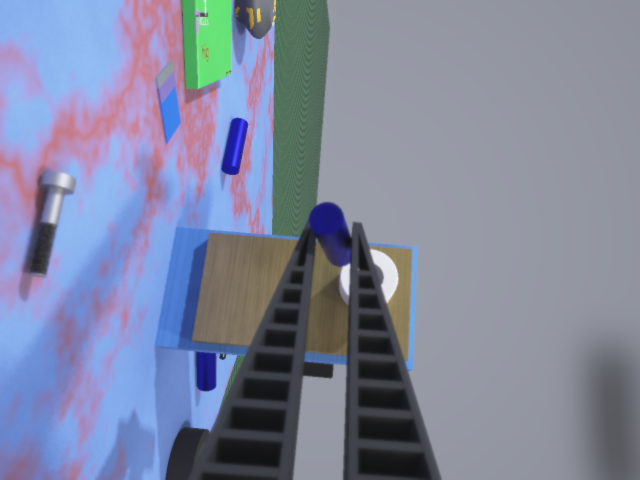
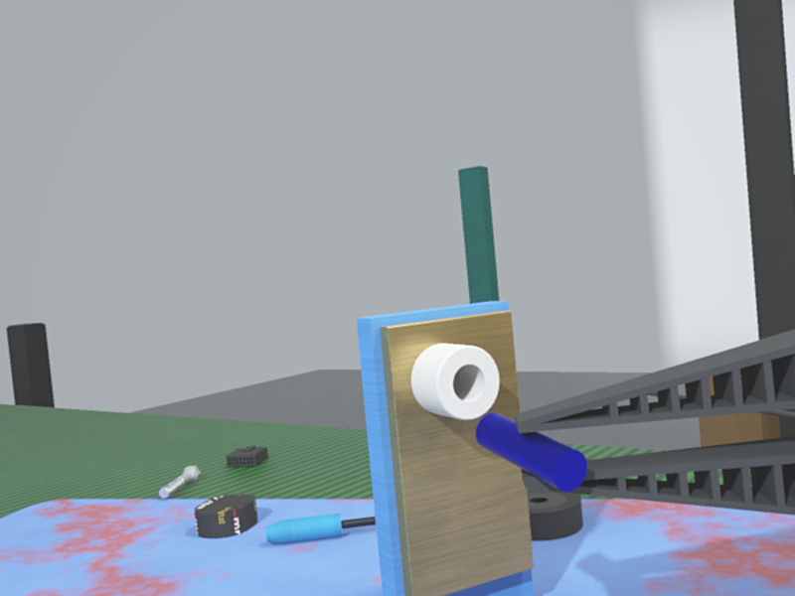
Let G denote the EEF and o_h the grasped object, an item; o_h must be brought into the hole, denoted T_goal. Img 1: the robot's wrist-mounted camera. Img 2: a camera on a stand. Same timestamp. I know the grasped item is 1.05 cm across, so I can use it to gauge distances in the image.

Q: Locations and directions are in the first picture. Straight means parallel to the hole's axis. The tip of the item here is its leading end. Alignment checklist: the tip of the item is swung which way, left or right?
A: right

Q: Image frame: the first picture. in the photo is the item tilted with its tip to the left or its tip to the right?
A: right

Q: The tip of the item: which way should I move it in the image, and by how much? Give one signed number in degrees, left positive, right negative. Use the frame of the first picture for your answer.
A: 8°

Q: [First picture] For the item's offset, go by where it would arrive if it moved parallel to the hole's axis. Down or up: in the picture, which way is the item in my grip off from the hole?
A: up

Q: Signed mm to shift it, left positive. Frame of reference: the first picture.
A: -11 mm
